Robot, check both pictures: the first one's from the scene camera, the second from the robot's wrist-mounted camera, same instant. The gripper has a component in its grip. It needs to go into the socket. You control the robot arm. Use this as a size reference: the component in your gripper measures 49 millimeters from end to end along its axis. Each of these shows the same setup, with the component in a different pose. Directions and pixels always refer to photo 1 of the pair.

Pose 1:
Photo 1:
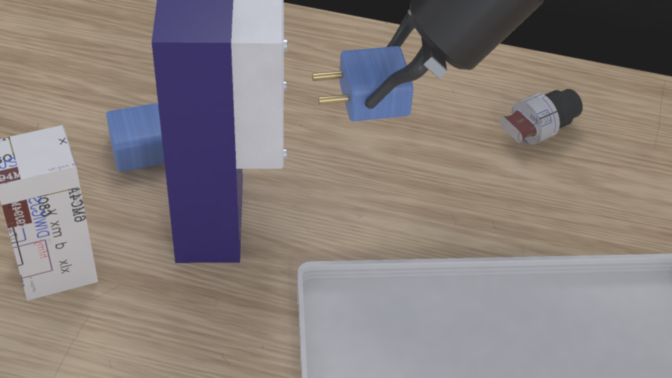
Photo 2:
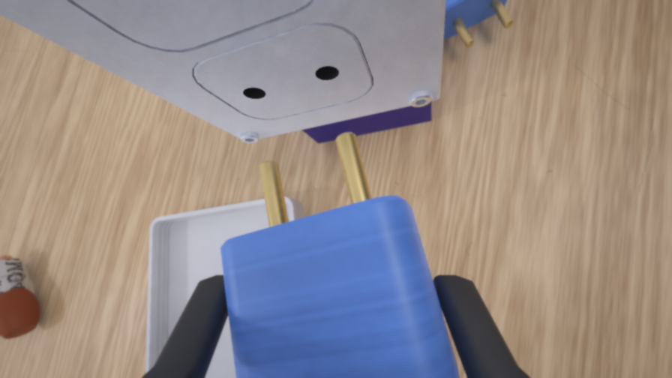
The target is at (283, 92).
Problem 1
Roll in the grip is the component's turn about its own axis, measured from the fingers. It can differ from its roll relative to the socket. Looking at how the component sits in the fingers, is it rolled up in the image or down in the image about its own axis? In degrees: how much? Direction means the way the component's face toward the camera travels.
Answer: down, 19°
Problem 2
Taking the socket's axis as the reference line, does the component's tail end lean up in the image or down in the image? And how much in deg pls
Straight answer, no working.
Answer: up, 5°
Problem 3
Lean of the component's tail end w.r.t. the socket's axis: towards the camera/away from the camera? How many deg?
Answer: away, 6°
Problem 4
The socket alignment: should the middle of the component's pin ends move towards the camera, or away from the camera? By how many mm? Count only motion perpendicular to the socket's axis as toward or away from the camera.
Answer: towards, 2 mm

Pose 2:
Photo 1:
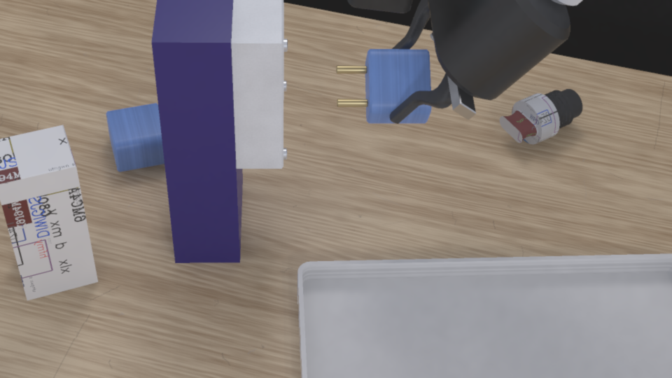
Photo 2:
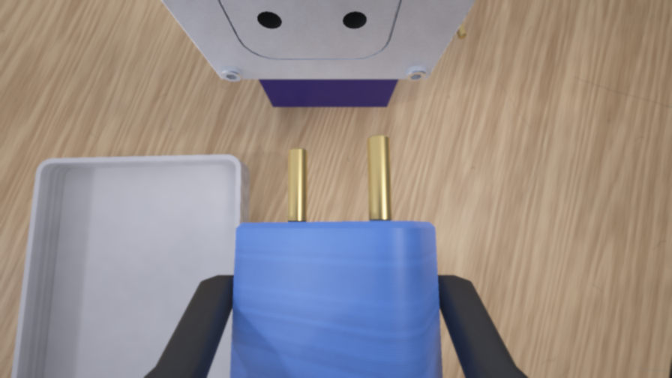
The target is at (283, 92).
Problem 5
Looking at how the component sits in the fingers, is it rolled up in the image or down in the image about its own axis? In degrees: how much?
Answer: down, 28°
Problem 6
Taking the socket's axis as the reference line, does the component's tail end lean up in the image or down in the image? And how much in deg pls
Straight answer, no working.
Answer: 0°
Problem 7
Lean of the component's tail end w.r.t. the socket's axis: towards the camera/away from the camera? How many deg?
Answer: 0°
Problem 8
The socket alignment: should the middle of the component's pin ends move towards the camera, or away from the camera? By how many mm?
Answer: towards, 4 mm

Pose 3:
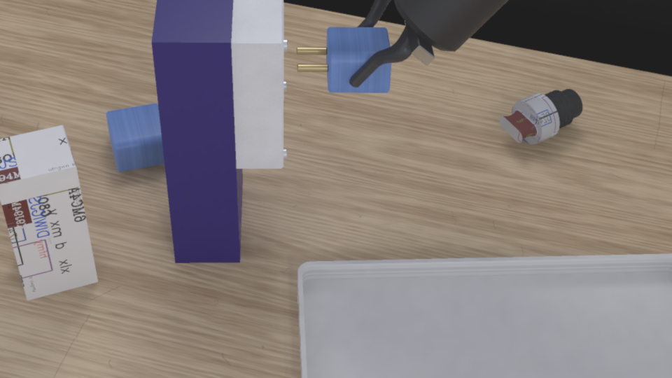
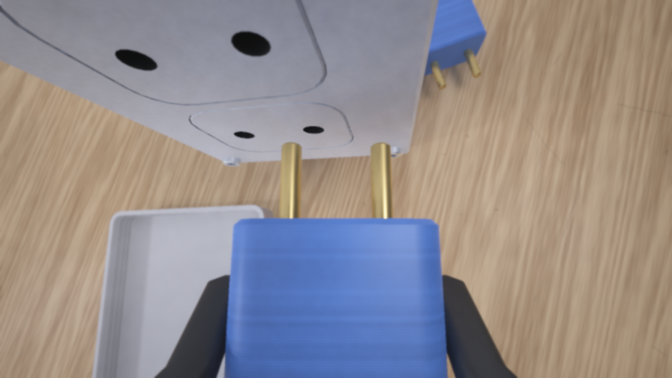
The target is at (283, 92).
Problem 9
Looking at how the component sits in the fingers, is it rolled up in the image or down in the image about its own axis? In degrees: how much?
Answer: 0°
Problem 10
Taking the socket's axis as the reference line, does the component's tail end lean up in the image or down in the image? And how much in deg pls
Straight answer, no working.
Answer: 0°
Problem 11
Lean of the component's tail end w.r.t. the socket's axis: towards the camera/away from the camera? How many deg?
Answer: 0°
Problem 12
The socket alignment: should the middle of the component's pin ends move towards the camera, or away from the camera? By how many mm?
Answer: towards, 7 mm

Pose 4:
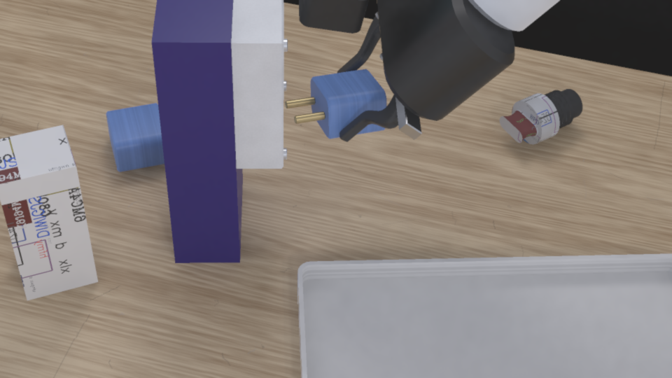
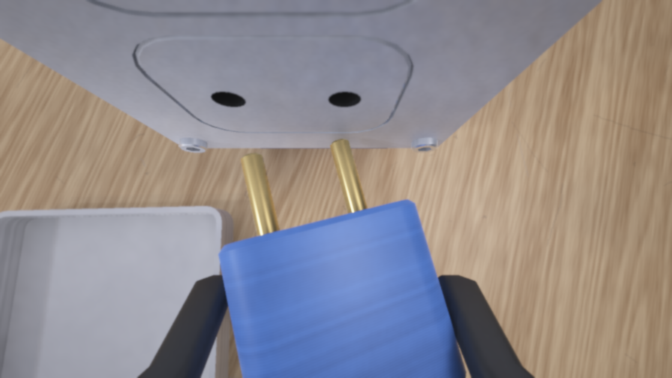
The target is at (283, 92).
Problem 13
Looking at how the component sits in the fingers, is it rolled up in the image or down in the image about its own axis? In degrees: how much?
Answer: up, 16°
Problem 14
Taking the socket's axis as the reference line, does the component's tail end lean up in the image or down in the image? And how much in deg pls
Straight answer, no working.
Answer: up, 9°
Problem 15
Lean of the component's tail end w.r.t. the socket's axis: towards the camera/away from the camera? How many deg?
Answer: away, 12°
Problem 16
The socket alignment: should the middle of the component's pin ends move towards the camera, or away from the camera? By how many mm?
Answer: towards, 9 mm

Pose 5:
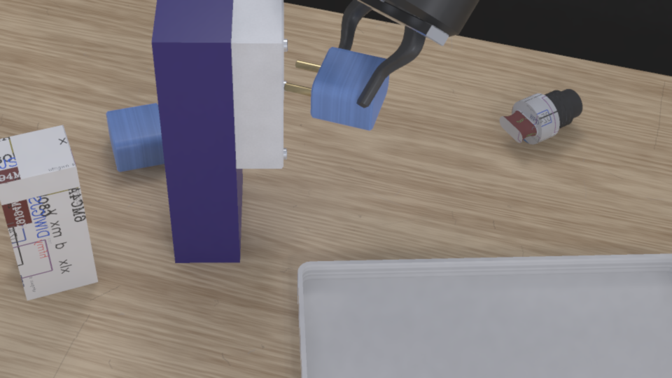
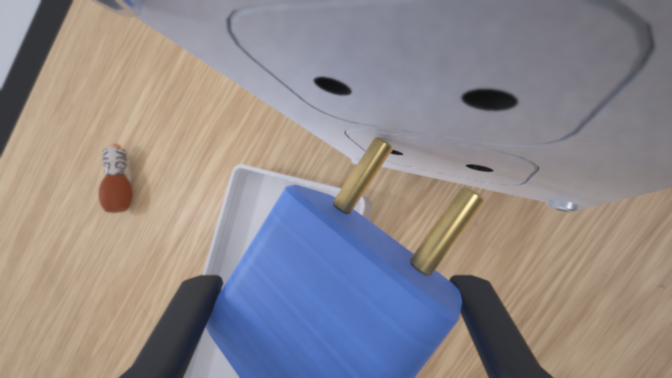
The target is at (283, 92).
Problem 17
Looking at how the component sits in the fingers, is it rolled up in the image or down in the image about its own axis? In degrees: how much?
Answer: down, 31°
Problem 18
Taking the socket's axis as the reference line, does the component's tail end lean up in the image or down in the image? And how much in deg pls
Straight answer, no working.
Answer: down, 12°
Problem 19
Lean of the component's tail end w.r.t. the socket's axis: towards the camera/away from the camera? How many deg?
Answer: towards, 14°
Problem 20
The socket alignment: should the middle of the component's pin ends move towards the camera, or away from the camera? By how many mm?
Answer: away, 7 mm
